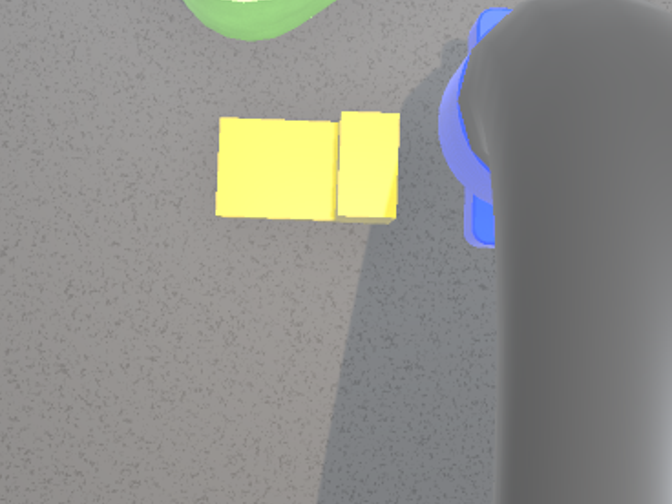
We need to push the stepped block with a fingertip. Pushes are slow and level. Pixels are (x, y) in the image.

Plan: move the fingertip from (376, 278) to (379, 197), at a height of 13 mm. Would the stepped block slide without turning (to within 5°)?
No.

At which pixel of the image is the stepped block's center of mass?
(333, 169)

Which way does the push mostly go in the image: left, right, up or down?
up
